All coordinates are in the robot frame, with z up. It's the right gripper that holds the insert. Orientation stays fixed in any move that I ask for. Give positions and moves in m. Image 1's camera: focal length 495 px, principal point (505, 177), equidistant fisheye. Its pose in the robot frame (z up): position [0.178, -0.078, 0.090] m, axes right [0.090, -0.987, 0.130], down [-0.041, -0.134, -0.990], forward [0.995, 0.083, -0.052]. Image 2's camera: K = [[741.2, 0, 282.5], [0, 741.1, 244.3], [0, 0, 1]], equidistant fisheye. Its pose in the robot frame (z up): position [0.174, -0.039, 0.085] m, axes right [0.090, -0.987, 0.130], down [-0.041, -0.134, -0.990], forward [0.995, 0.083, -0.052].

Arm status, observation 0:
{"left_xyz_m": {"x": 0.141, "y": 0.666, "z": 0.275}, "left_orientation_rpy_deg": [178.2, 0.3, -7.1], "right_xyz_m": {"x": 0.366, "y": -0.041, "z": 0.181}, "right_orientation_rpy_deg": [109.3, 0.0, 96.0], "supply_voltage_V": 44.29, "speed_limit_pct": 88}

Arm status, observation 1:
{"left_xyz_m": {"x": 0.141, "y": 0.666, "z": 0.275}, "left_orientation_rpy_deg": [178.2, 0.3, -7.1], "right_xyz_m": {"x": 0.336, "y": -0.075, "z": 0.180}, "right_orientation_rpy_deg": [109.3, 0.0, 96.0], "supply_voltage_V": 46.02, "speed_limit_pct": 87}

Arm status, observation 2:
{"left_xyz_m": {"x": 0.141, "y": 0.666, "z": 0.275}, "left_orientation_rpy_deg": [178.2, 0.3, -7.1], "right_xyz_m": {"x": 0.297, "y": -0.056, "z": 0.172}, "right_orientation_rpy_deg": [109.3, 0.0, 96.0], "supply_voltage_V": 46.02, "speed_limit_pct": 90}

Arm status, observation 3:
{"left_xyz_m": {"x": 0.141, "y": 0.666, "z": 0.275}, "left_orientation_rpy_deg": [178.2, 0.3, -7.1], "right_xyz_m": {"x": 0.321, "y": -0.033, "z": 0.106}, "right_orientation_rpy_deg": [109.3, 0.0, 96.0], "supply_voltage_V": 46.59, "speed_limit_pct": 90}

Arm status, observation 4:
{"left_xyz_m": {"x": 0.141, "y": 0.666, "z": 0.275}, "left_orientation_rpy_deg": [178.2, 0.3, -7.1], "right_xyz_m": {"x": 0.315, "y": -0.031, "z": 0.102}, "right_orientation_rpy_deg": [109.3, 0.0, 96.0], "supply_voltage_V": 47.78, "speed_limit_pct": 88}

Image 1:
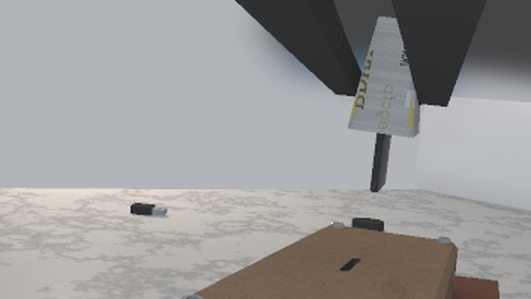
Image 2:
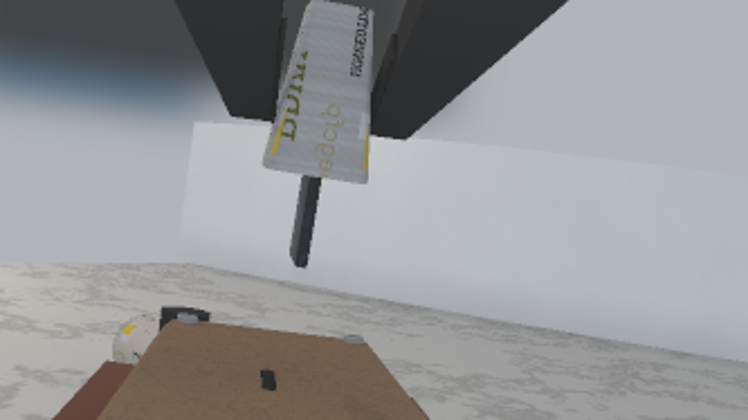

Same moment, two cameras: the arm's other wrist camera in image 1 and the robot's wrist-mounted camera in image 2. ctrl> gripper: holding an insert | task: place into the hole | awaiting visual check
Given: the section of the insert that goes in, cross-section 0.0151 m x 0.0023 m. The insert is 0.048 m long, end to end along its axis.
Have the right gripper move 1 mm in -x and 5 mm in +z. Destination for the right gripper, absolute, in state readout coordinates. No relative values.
{"x": 0.314, "y": -0.031, "z": 0.107}
